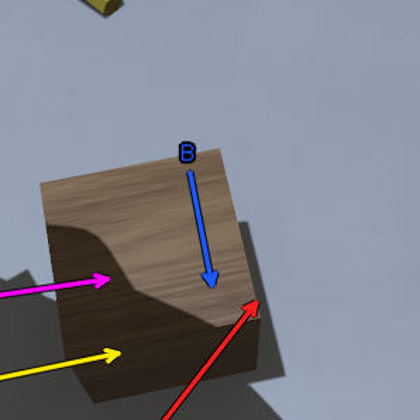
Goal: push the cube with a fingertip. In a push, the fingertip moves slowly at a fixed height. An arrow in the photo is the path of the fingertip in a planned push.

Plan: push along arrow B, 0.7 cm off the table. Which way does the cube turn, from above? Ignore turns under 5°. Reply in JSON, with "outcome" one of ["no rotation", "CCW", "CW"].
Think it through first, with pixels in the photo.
The push goes from (190, 172) to (212, 284).
In the photo, it goes mostly down.
The center of mass is at (154, 281). Projected to the push's height, it's at (159, 303).
The push's line passes right of the center of mass.
Pushing down, right of the center of mass, turns it clockwise.
Answer: {"outcome": "CW"}
